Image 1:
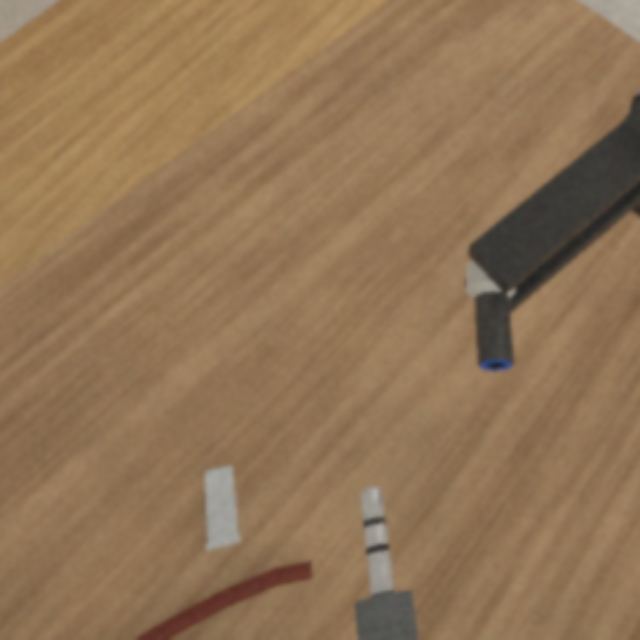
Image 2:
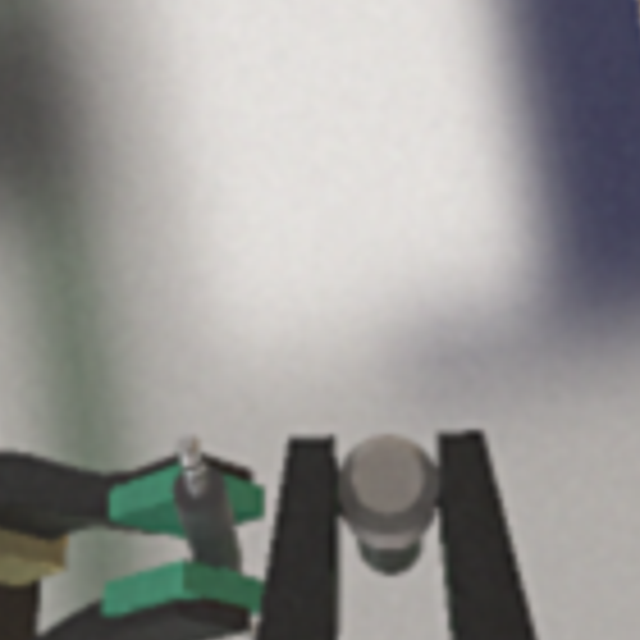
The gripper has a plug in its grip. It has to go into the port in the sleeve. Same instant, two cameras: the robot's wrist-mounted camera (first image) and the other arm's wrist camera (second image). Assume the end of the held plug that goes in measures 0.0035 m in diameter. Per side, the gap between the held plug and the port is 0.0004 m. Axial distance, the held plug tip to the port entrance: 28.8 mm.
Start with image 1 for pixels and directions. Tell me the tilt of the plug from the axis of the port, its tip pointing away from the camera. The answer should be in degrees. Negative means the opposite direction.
-1
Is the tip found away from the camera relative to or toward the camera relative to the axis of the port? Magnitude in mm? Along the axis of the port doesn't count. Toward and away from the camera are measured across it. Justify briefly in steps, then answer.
Image 1: tip at (370, 488), port at (496, 365)
Image 2: tip at (186, 442), port at (390, 542)
Let g be the gap along the axis, d the offset away from image 1's camera, and s the offset to the right in image 1
s ≈ -23.3 mm
In image 1 it looks 17.2 mm out along the axis: 0.95 g + 0.31 d + 0.02 s = 17.2
In image 2 it looks -30.1 mm across the axis (right is positive): 1.0 d - 0.03 s = -30.1
Solving: g = 28.6 mm, d = -30.8 mm
Final answer: 30.8 mm toward
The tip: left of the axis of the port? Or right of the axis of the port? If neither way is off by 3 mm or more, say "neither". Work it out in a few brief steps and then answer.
Tip at (370, 488), port at (496, 365)
Gap along the axis ≈ 28.8 mm
Pushed straight in, it lands at (377, 309)
Its miss has a component of 116.7 px left
Scale that way ≈ 5.0 px/mm
Offset = 116.7 / 5.0 = 23.3 mm
Final answer: Left
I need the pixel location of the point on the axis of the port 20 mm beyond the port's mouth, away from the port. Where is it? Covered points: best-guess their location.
(503, 469)
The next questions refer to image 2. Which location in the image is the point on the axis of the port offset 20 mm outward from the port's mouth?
(392, 585)
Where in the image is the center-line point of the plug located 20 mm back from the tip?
(203, 506)
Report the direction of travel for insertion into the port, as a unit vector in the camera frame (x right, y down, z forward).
[-0.06, -0.54, -0.84]
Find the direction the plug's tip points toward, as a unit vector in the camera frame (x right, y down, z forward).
[-0.06, -0.68, -0.73]
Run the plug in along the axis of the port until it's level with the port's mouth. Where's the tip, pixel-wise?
(156, 367)
